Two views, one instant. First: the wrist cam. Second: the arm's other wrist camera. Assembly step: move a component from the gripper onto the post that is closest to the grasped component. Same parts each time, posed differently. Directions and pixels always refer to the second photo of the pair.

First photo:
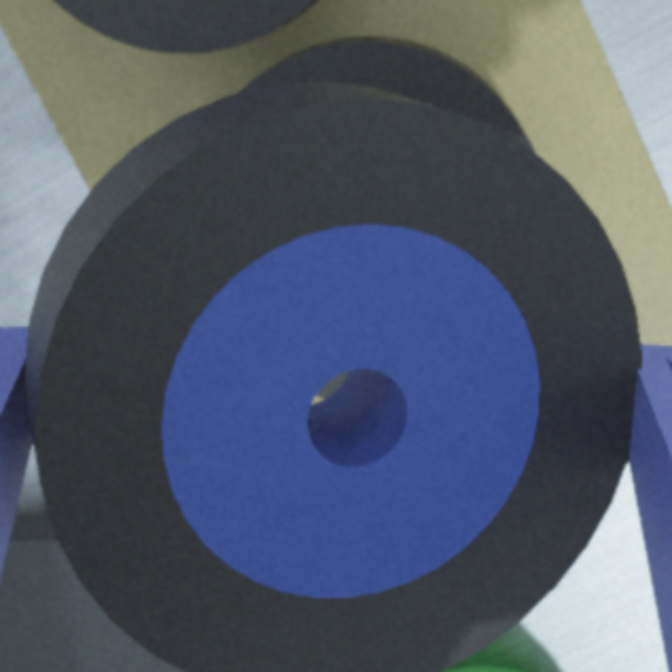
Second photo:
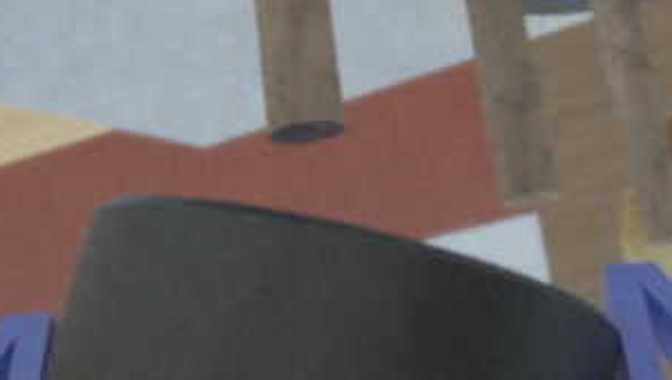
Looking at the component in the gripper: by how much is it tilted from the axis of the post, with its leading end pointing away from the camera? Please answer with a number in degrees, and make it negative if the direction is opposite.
-1

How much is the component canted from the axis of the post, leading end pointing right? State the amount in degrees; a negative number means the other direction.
20

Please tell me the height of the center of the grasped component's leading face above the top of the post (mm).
12.2 mm

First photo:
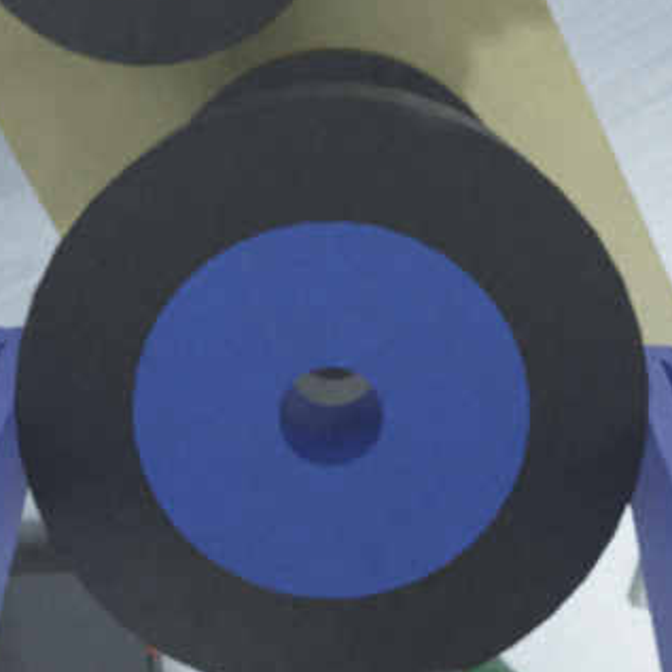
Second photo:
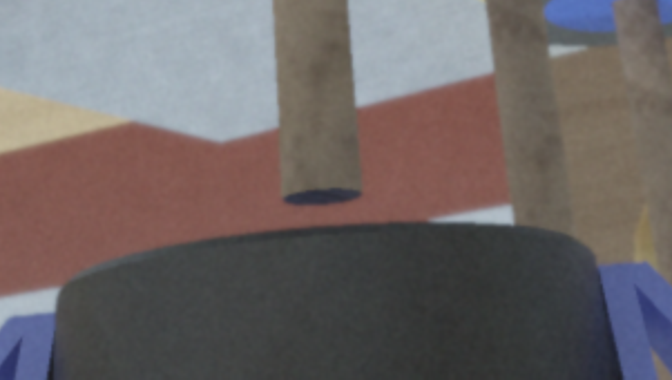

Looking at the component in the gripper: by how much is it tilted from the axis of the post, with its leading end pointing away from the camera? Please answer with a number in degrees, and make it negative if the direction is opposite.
0

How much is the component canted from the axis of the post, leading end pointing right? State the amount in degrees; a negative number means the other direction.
0

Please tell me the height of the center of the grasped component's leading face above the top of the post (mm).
6.2 mm
